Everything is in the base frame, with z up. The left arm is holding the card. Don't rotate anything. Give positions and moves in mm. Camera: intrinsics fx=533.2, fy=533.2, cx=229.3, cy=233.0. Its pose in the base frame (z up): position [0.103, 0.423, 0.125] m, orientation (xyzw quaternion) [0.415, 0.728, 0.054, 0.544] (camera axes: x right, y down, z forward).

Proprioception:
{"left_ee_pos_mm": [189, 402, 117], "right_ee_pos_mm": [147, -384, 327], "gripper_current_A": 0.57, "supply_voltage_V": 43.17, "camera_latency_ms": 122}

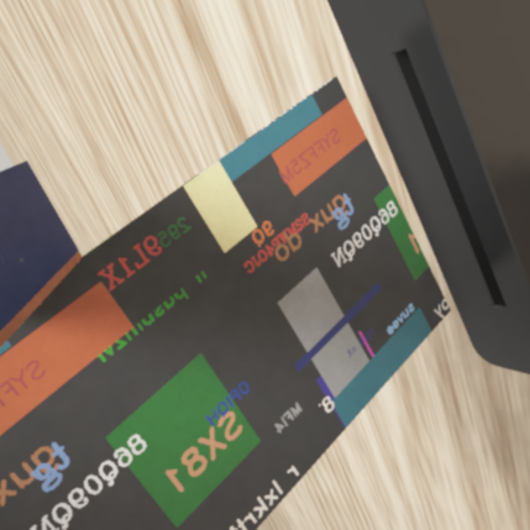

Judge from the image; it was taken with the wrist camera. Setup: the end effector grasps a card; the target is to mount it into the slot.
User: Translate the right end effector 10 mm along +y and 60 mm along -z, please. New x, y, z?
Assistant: [147, -374, 267]
